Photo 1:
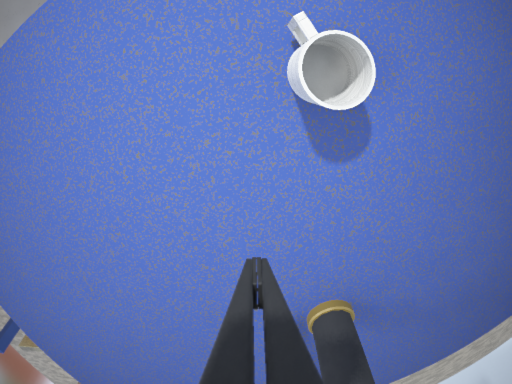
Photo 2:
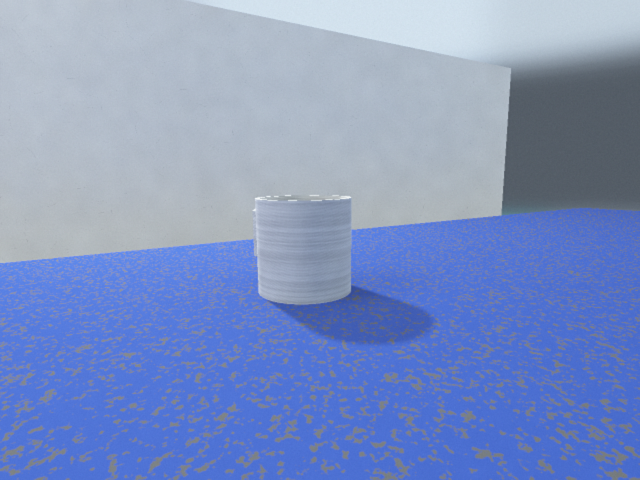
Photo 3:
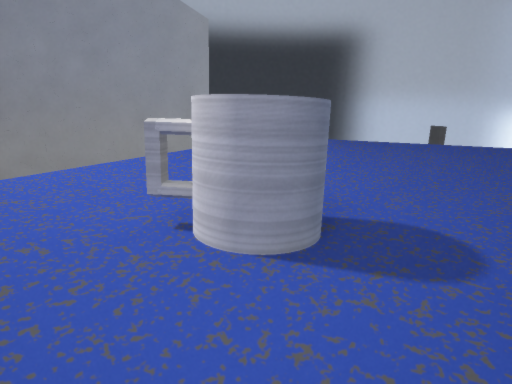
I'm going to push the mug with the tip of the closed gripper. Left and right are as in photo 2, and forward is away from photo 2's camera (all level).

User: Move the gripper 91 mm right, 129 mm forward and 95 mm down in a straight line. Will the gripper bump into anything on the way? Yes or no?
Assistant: No
